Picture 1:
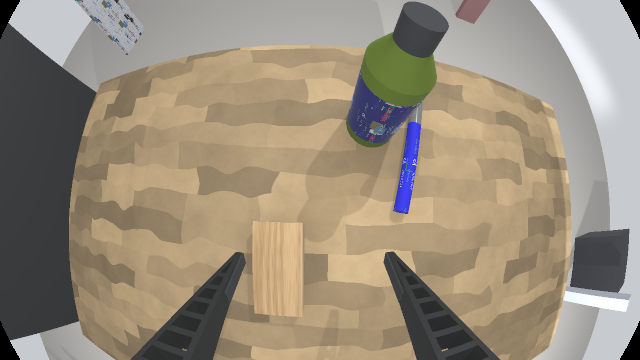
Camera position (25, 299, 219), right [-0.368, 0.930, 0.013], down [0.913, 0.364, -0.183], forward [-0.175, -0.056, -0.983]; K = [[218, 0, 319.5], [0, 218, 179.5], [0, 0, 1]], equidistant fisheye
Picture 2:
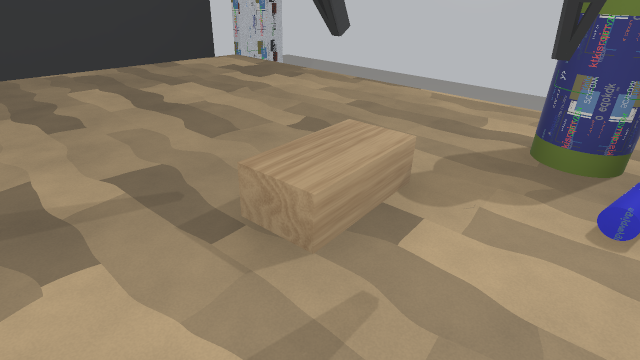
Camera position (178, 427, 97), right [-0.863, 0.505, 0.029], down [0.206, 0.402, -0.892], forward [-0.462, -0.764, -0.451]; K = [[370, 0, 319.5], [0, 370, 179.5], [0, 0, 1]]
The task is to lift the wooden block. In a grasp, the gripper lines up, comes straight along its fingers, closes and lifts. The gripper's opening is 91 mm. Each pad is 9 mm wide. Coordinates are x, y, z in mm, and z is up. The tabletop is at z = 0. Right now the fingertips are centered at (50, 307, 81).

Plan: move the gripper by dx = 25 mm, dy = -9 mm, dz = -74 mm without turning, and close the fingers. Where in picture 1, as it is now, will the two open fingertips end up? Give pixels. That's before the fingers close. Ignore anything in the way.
(252, 264) and (343, 265)

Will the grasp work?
Yes
